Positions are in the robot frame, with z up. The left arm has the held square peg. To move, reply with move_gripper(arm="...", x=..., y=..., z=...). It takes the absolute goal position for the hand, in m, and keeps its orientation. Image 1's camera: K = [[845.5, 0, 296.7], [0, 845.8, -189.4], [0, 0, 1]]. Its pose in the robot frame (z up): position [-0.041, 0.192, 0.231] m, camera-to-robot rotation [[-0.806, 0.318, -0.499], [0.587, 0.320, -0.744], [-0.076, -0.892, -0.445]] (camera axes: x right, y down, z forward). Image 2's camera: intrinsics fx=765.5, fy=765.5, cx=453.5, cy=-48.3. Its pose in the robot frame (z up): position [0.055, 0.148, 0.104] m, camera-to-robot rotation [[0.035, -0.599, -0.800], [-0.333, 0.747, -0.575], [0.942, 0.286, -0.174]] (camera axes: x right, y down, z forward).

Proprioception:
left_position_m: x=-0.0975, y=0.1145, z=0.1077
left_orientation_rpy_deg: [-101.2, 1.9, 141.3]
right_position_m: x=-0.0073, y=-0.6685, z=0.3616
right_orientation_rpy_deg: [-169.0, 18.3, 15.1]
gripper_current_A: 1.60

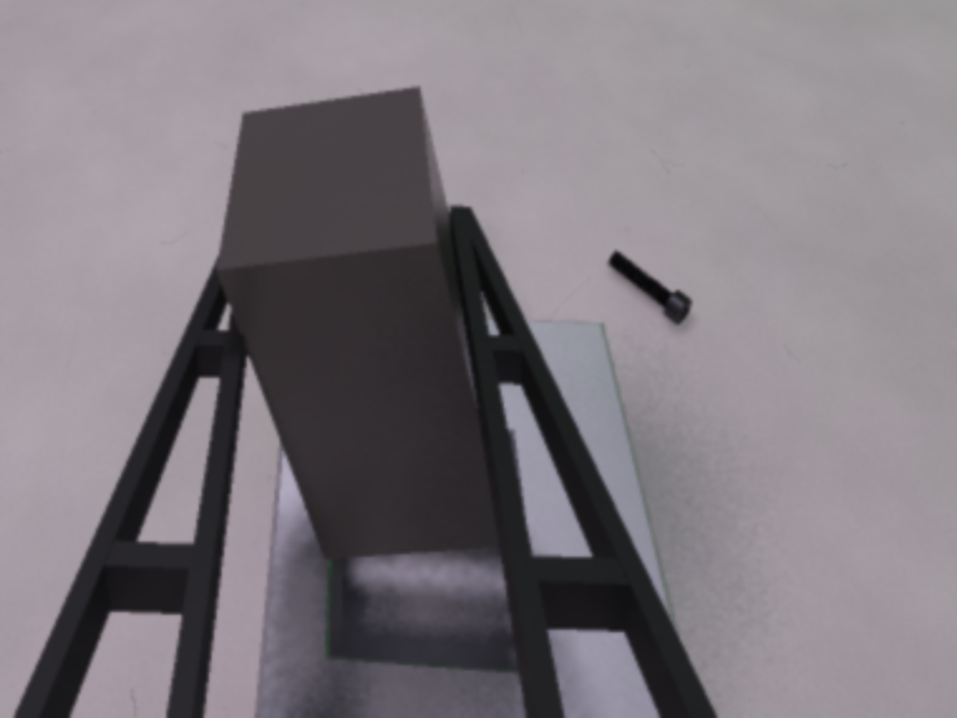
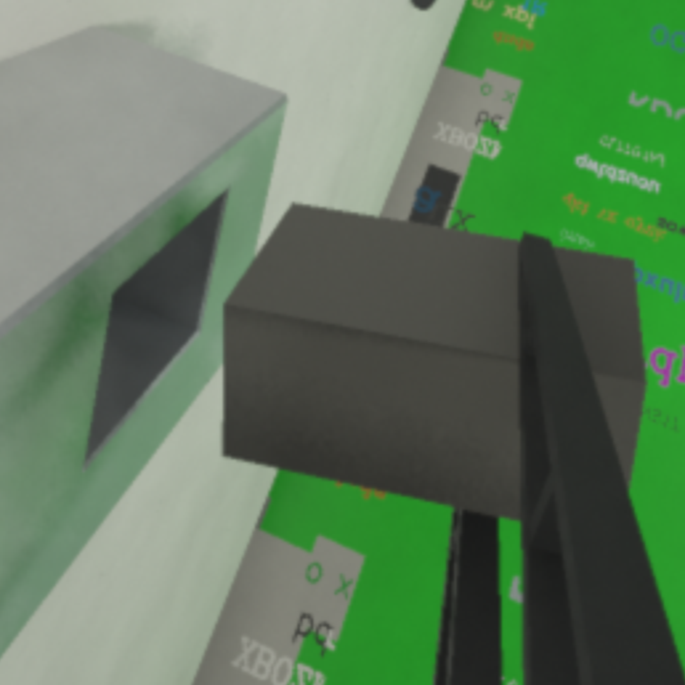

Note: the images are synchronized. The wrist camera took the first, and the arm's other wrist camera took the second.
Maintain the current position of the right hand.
move_gripper(arm="right", x=-0.0073, y=-0.6685, z=0.3616)
